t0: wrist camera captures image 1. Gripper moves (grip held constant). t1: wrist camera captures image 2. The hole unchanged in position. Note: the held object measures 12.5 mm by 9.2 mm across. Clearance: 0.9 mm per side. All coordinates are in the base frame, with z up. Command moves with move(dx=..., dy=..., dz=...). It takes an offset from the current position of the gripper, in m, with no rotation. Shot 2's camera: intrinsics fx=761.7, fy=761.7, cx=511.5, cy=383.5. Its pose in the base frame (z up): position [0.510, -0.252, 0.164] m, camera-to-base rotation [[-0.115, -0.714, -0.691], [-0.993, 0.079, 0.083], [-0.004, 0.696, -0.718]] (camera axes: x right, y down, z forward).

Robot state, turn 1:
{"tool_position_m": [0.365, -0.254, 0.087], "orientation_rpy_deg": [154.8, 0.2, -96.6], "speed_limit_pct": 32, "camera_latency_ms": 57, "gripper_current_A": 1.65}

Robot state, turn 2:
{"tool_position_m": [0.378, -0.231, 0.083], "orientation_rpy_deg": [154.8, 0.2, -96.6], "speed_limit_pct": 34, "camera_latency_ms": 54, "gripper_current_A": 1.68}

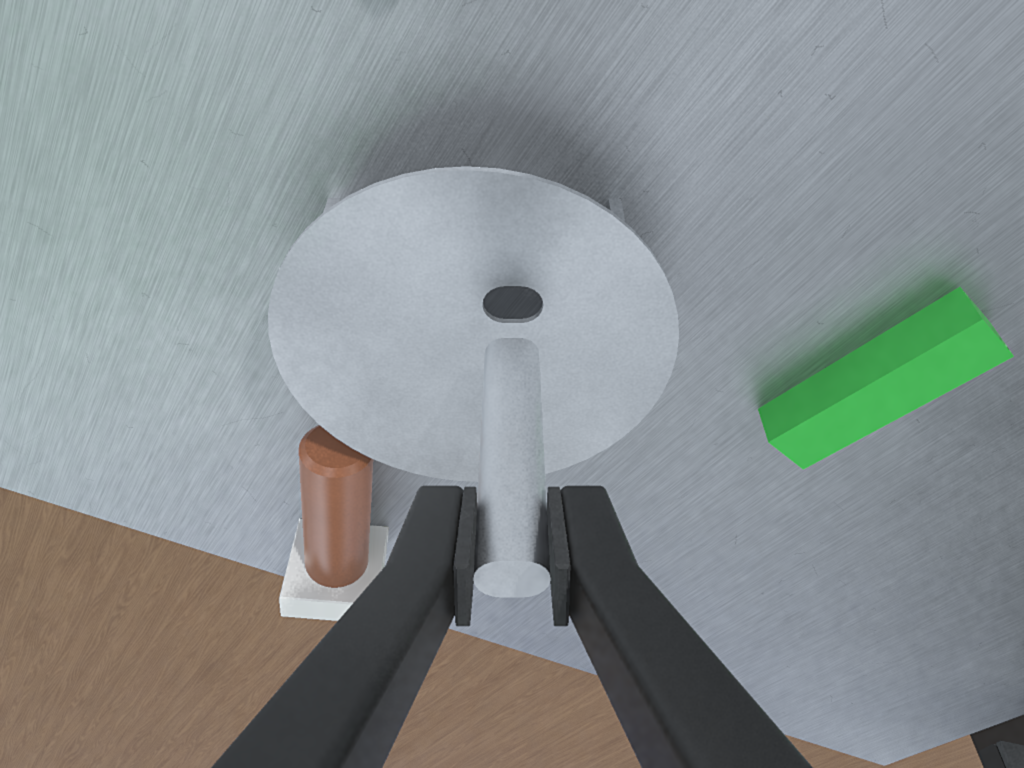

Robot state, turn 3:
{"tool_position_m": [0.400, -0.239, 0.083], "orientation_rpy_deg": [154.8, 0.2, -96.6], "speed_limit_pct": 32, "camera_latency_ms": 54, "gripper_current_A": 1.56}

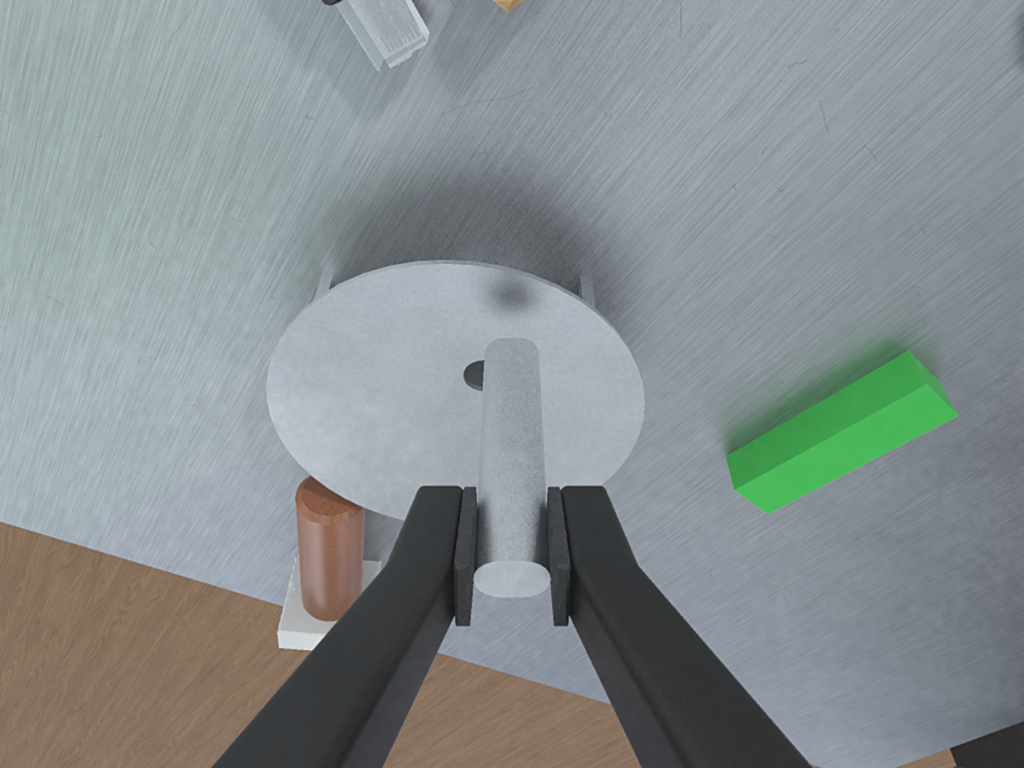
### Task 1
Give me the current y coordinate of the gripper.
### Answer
-0.239 m
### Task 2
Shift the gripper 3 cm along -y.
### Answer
move(dx=0.000, dy=-0.030, dz=0.000)
